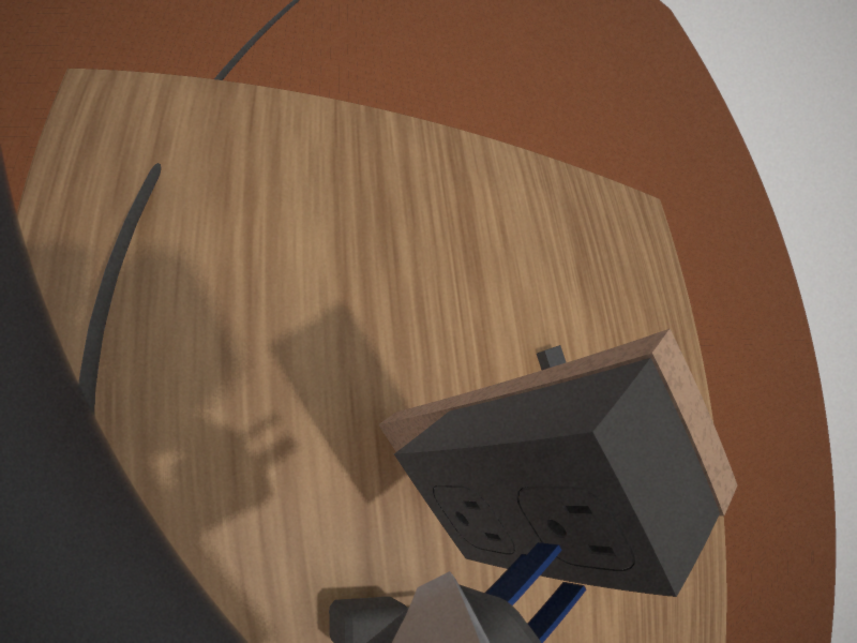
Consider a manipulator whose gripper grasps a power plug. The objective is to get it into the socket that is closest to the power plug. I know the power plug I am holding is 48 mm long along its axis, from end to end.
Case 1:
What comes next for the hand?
It's lined up and straight, so push it straight in.
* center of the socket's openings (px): (573, 530)
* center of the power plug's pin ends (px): (547, 562)
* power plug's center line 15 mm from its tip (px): (502, 611)
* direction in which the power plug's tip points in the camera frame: [0.71, -0.44, 0.55]
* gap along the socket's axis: 11 mm
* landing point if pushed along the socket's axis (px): (574, 530)
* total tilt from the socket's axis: 0°
